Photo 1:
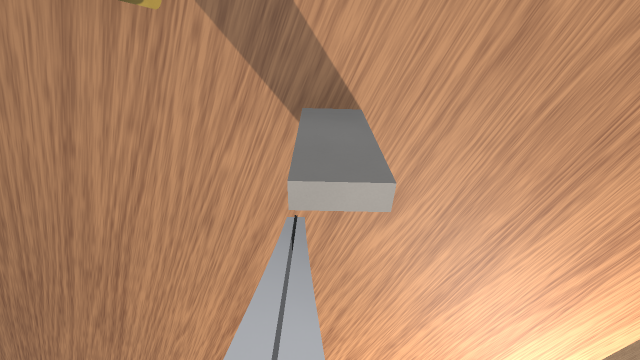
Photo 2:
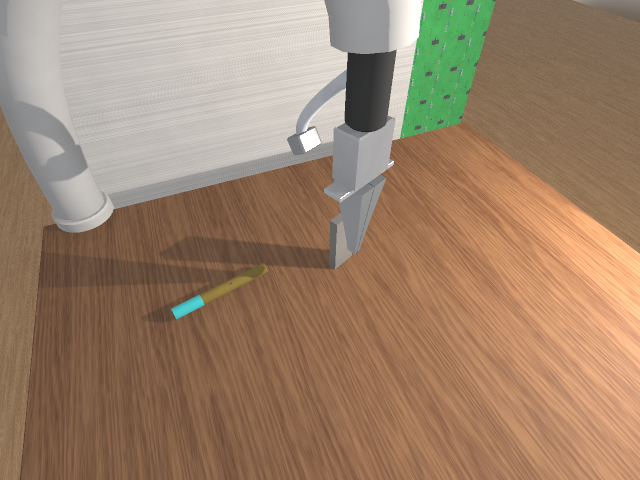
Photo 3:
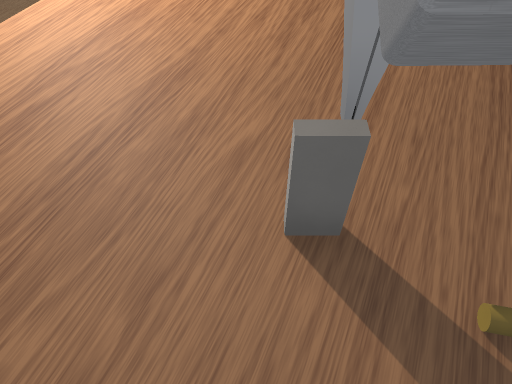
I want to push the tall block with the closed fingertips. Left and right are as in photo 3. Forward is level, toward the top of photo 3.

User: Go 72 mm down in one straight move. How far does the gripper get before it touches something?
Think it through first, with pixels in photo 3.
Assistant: Path of the gripper's tip: (348, 122) to (330, 193)
Height above the table: 65 mm to -7 mm
After 66 mm, a finger hits the table at (332, 194).
Answer: About 66 mm
